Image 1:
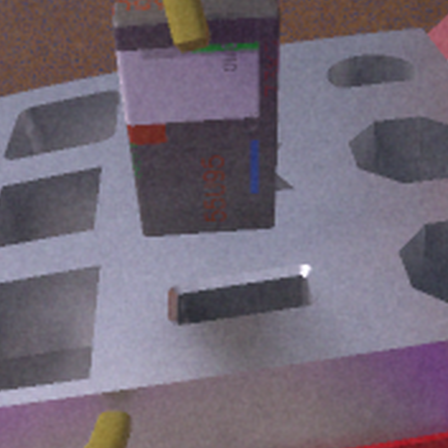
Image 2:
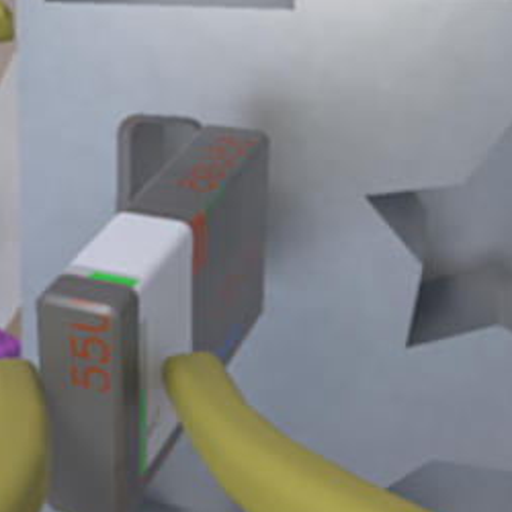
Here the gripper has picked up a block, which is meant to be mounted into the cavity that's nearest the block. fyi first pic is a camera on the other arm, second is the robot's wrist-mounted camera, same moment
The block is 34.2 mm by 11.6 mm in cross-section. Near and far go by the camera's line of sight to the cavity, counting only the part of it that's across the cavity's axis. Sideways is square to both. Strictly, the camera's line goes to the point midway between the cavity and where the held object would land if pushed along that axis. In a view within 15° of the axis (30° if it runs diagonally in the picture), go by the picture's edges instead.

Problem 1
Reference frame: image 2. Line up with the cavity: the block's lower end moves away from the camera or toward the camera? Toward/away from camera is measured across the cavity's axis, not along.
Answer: Away
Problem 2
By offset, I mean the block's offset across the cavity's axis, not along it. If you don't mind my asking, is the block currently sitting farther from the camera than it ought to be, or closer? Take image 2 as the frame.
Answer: closer
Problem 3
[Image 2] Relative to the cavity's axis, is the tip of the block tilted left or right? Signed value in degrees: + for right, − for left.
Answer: 4.9
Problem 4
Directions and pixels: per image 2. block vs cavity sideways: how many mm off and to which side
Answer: 11.0 mm, right
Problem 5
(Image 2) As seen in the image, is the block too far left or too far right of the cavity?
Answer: Too far right
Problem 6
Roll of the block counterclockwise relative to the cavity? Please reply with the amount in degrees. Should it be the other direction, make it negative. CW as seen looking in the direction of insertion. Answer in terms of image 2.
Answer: -0.6
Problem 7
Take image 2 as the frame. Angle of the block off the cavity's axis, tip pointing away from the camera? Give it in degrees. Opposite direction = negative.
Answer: -9.7
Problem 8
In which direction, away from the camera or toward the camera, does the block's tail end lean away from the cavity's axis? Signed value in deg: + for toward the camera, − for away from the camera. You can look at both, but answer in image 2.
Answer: -9.7
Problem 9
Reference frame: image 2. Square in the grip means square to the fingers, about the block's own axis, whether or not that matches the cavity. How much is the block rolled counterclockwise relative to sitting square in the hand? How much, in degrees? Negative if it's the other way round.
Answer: 3.4
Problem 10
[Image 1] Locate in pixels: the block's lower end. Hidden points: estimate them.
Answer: [208, 219]
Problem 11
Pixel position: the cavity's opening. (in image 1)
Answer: [242, 293]
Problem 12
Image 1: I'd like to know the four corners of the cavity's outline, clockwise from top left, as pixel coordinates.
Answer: [174, 288], [305, 268], [313, 299], [175, 320]
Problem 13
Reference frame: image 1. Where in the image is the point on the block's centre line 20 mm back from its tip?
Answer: [204, 160]
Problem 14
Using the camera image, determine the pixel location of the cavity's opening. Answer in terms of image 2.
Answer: [160, 219]
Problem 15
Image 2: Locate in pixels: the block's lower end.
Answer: [233, 221]
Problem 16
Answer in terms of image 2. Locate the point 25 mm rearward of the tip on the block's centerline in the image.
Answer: [180, 288]
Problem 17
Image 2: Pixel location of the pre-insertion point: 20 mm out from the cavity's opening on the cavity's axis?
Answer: [134, 257]
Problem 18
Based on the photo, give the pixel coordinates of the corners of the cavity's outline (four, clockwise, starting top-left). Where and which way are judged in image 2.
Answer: [127, 123], [197, 128], [191, 311], [125, 304]
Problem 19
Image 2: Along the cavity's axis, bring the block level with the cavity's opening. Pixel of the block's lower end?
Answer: [246, 195]
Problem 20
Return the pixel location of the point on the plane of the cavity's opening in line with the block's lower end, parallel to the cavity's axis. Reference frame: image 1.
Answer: [216, 260]
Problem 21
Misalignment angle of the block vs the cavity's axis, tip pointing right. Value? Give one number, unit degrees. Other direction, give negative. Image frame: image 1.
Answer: -5.9
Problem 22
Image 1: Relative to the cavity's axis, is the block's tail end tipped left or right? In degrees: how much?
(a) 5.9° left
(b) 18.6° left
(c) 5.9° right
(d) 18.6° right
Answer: c
